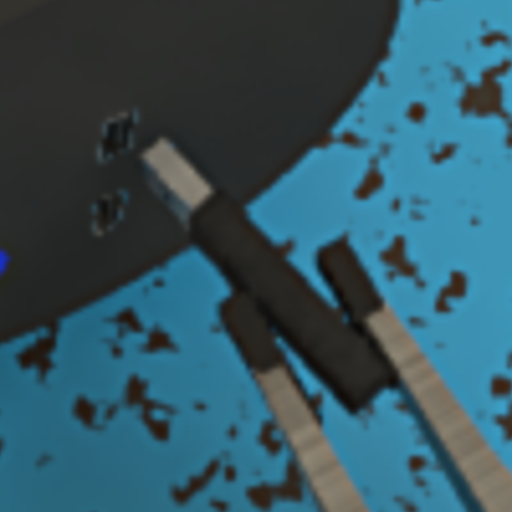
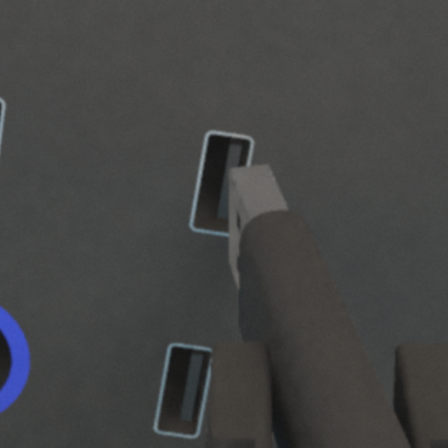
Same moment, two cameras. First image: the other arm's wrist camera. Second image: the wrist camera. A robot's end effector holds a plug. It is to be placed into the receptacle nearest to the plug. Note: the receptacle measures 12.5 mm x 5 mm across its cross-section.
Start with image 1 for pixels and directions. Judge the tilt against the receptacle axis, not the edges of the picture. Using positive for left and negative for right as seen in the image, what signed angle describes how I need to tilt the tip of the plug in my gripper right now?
-12°
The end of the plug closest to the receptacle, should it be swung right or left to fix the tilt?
It should be swung right.
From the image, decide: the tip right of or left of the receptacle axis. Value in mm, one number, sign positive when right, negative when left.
3.1
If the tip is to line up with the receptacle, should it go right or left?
left
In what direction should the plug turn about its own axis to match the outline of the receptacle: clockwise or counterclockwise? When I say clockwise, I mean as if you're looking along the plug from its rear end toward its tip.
clockwise
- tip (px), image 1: [154, 159]
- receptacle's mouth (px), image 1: [117, 136]
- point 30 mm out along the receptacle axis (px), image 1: [210, 298]
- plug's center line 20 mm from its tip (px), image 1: [240, 252]
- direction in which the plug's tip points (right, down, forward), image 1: [-0.62, -0.69, 0.37]
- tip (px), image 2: [248, 212]
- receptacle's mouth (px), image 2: [221, 184]
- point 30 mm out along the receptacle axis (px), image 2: [212, 345]
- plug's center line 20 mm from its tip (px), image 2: [291, 323]
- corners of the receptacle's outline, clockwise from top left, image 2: [208, 132], [251, 139], [234, 234], [191, 228]
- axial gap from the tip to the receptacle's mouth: 6.2 mm
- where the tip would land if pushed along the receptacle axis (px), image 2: [248, 185]
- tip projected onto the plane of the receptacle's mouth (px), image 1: [135, 127]
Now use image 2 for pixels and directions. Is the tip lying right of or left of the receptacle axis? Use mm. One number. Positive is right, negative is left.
3.2
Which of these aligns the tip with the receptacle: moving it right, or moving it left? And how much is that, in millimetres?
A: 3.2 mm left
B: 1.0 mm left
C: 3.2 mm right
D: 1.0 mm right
A
